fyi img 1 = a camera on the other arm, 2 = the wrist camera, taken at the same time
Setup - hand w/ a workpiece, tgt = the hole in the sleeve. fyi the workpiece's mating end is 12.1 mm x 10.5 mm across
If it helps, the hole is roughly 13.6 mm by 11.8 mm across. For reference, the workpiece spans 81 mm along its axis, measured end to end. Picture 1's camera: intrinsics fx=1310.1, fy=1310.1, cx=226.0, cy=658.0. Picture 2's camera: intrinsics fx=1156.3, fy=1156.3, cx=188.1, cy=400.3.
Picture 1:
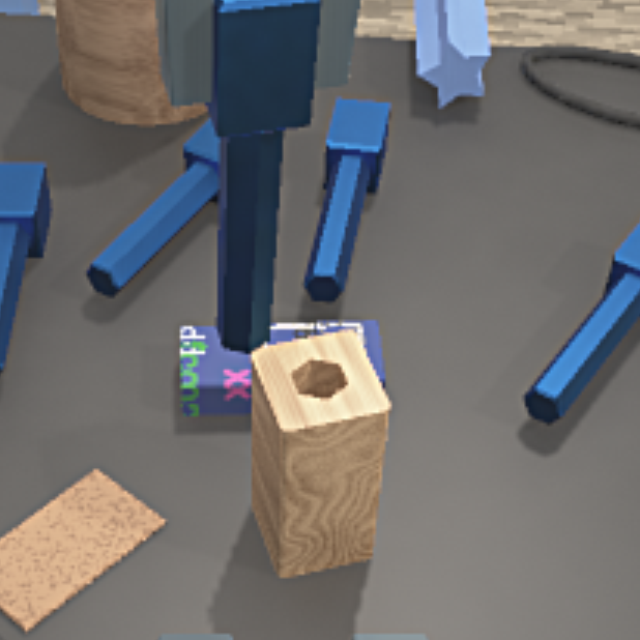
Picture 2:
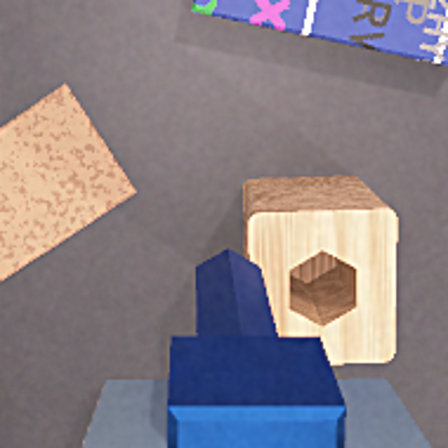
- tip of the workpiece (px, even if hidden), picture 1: (243, 337)
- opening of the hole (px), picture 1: (319, 379)
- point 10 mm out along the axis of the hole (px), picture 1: (321, 345)
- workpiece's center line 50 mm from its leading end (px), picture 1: (251, 136)
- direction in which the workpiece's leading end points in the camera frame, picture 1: [-0.02, 0.53, 0.85]
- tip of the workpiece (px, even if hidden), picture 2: (227, 283)
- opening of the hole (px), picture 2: (322, 289)
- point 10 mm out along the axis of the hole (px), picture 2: (327, 301)
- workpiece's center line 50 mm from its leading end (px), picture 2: (241, 385)
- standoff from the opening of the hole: 13 mm
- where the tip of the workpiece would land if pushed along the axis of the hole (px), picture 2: (227, 269)
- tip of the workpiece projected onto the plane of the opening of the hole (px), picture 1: (243, 381)

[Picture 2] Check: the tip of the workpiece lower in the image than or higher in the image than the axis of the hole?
higher

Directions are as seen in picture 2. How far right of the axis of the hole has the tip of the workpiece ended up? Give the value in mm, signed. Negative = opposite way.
-17

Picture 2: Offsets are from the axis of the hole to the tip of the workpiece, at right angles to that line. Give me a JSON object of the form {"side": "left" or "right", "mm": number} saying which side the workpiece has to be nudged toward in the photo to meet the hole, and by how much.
{"side": "right", "mm": 17}

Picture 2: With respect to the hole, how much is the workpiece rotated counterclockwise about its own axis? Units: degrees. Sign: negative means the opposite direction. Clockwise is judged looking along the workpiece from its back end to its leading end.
-2

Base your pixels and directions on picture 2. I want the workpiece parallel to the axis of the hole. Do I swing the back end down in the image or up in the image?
up
